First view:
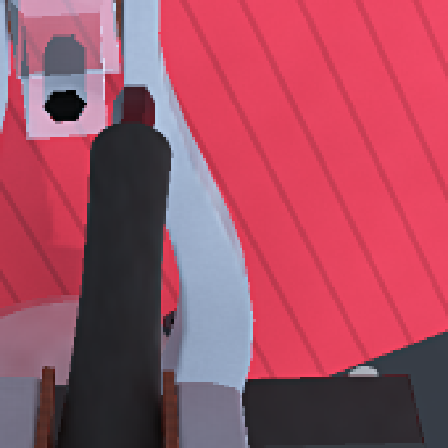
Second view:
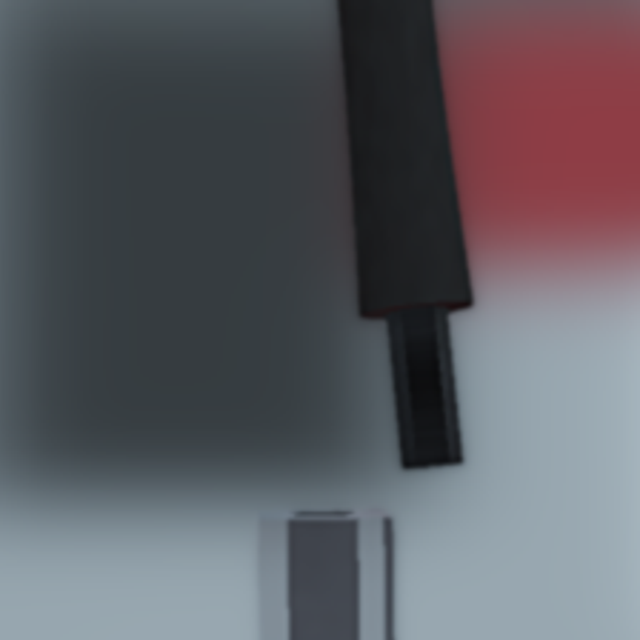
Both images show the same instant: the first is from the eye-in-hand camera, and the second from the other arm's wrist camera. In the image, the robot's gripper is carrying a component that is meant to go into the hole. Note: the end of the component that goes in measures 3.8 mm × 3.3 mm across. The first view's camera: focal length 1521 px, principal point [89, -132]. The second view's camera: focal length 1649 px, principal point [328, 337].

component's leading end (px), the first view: [134, 100]
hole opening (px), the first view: [64, 106]
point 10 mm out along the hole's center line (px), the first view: [65, 174]
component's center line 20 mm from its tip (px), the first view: [125, 227]
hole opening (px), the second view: [322, 513]
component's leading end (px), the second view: [432, 468]
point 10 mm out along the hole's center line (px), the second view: [320, 334]
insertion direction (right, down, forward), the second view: [0.01, 1.00, -0.03]
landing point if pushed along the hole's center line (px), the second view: [433, 509]
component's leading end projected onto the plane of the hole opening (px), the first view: [133, 86]

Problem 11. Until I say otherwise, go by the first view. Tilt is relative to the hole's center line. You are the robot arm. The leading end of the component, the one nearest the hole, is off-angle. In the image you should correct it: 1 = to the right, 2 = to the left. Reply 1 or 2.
2

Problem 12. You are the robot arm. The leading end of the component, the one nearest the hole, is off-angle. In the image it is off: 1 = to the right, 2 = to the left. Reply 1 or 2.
1

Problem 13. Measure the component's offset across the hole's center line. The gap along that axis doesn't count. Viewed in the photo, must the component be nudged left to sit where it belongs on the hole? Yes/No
Yes

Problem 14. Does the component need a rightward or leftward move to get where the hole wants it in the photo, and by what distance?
Leftward, 6.4 mm

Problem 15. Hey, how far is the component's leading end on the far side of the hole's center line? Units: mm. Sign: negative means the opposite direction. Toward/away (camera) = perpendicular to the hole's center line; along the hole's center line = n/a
-1.9

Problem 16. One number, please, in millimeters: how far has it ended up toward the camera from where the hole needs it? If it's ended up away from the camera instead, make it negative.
+1.9 mm

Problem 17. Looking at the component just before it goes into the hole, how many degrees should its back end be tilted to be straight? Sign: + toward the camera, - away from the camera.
-6.7°

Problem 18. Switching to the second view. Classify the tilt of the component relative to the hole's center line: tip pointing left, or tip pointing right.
right

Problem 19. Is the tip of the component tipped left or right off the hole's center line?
right
